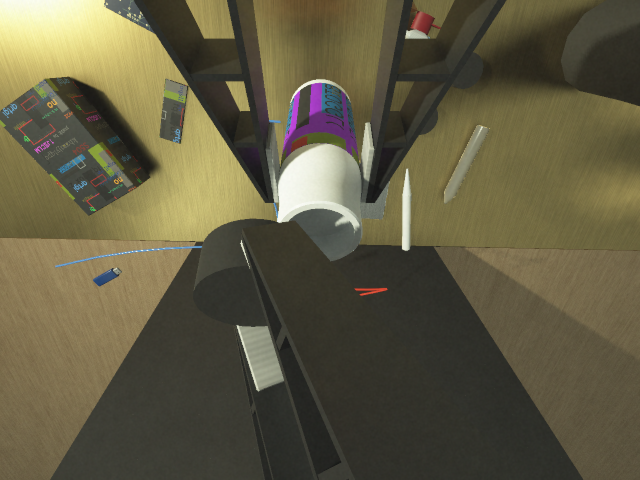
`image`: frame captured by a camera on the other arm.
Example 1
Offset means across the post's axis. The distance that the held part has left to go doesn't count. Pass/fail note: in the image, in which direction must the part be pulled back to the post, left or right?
Right

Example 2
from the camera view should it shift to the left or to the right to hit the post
to the right

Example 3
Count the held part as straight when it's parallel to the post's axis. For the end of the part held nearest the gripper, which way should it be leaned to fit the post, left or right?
left

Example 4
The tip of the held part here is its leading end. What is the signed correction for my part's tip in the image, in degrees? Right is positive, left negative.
5°

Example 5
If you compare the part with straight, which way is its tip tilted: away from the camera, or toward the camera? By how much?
Toward the camera, 3 degrees

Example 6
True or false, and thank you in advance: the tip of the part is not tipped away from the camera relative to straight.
True

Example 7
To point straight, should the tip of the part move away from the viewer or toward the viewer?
away
